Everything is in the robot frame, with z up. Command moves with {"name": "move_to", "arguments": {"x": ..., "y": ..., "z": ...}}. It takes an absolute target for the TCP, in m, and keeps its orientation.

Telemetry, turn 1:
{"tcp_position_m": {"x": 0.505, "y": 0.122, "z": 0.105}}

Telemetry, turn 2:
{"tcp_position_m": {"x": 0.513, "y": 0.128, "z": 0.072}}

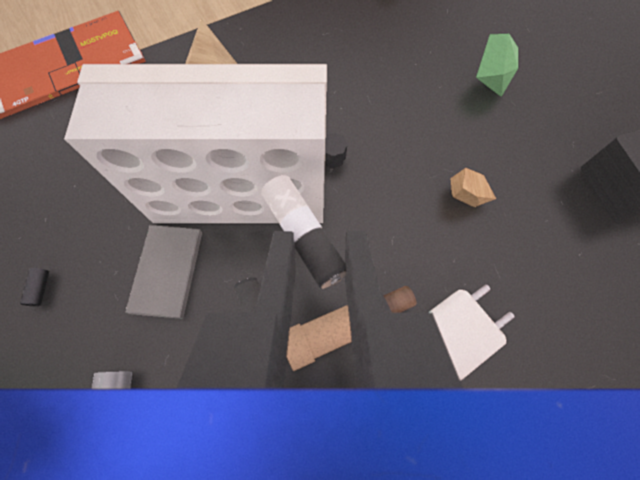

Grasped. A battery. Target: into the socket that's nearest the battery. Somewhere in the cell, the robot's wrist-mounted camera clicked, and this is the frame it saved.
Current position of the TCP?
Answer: {"x": 0.513, "y": 0.128, "z": 0.072}

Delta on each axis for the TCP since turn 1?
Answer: {"x": 0.008, "y": 0.006, "z": -0.033}
